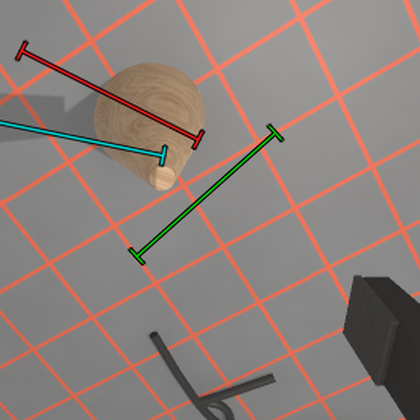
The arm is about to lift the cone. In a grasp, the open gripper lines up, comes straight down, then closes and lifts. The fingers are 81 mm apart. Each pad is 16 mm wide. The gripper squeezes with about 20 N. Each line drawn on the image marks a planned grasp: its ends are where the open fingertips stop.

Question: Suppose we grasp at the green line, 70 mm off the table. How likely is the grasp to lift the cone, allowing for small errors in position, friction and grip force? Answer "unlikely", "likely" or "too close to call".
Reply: unlikely
